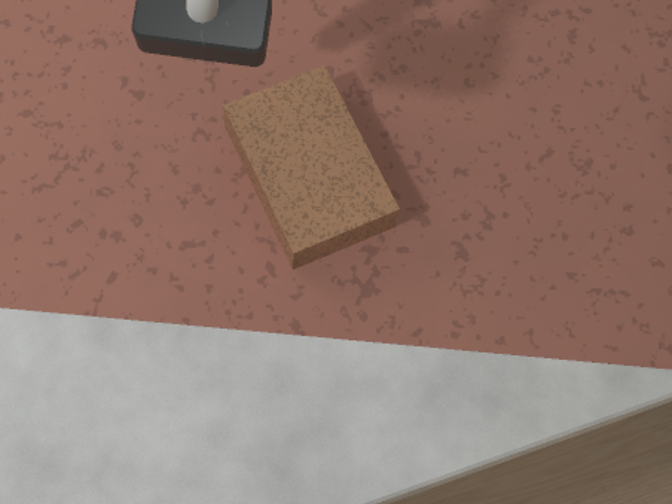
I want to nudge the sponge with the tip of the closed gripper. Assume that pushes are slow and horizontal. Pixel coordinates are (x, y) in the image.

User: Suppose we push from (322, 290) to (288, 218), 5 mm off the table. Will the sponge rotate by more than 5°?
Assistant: Yes
